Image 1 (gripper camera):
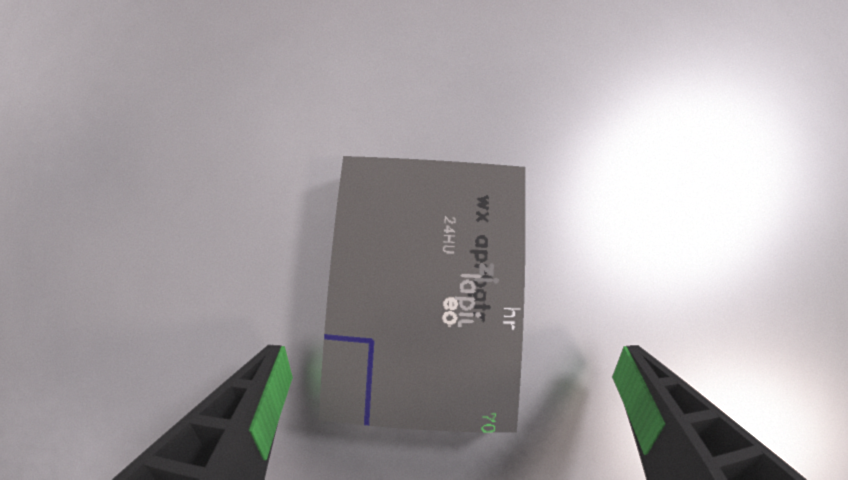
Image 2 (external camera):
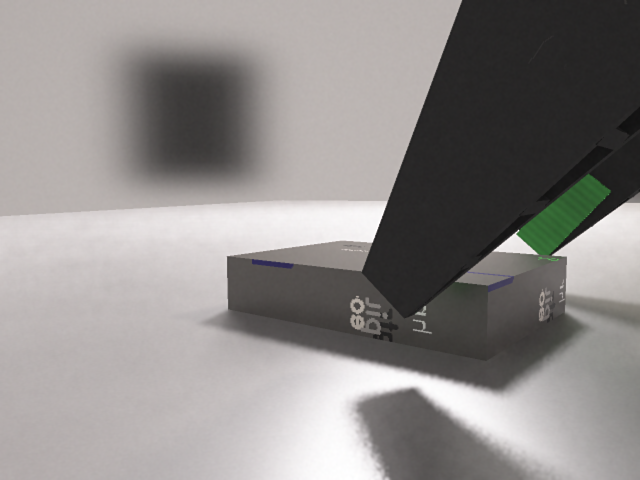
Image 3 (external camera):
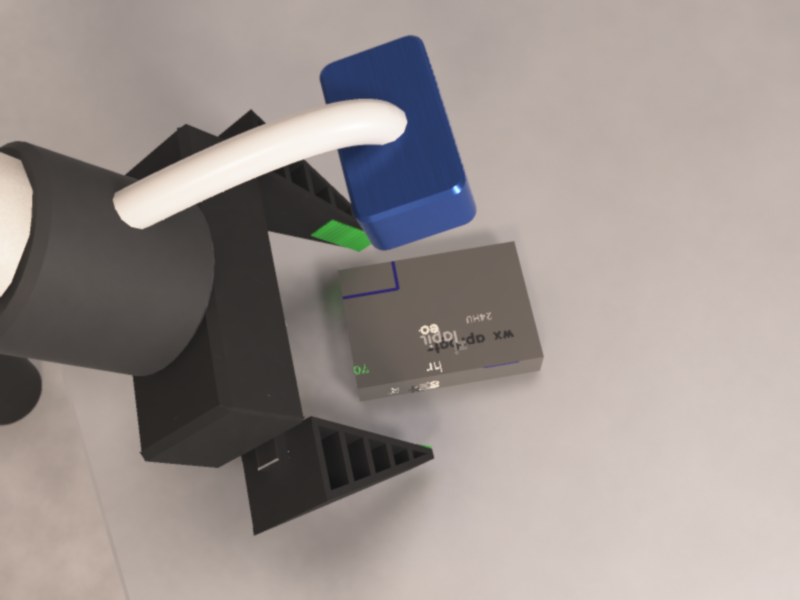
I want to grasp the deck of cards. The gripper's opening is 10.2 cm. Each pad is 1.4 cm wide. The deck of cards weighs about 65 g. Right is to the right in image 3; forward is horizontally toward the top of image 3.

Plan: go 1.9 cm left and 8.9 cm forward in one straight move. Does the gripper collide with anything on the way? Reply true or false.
true
